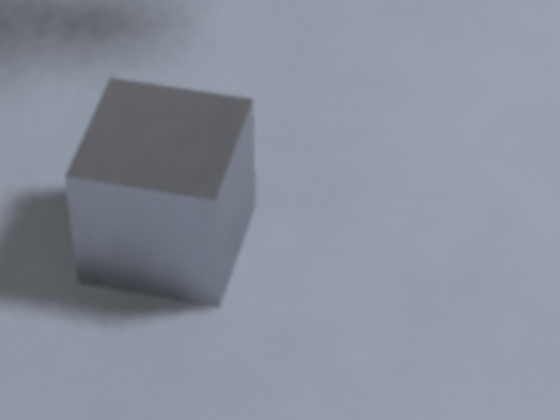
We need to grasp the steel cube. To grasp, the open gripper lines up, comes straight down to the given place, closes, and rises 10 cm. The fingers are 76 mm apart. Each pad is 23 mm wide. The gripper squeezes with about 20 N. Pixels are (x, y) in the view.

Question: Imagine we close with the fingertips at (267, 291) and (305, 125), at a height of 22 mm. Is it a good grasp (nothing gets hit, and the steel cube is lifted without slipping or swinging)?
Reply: No.
